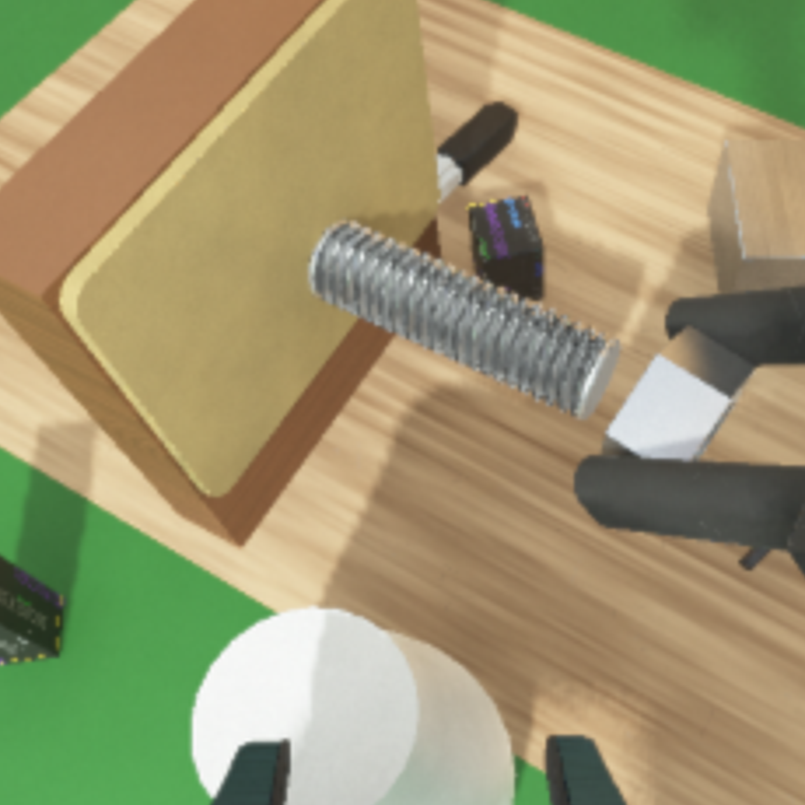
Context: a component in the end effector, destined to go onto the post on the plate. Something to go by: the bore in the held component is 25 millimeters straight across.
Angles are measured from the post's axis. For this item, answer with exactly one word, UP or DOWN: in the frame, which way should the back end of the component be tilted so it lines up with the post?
UP

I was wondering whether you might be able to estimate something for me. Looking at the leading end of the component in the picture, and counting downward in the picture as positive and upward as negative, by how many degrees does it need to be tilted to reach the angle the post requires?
+8°
